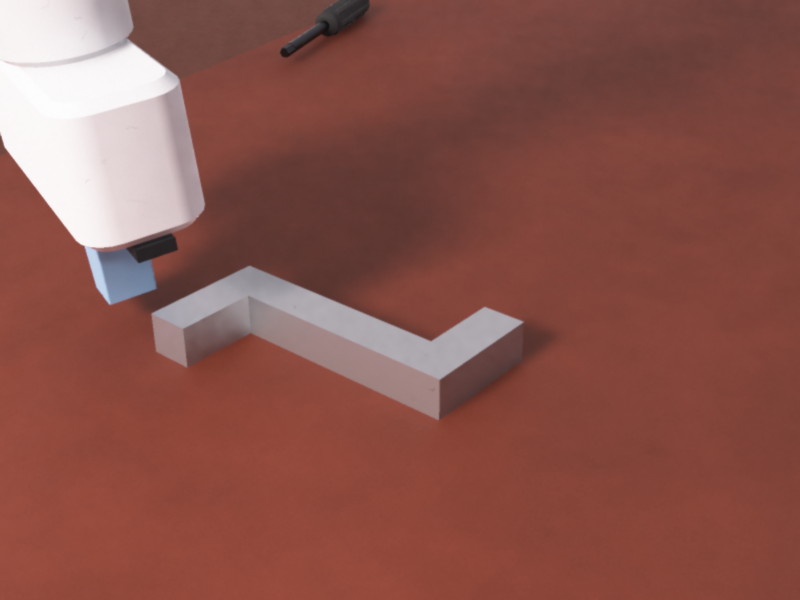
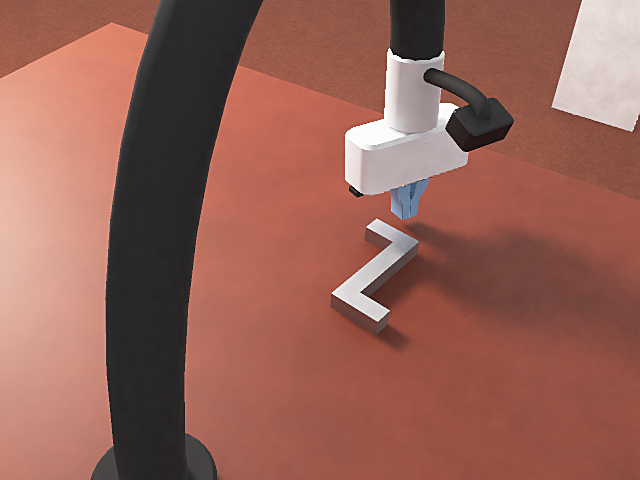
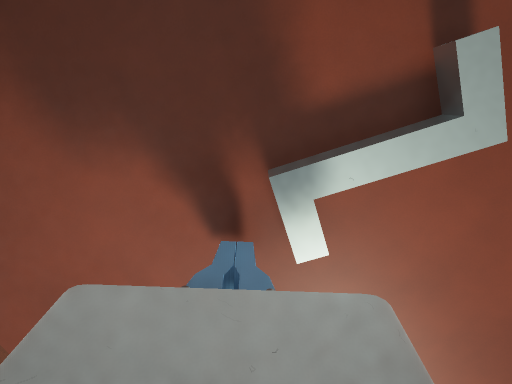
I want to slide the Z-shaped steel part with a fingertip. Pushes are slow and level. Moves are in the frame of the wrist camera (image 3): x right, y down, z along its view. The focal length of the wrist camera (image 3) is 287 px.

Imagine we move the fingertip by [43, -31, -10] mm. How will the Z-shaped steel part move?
It slides along with almost no turn.

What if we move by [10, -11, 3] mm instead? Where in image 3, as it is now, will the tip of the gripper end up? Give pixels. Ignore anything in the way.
[254, 237]

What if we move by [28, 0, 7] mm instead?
[284, 254]
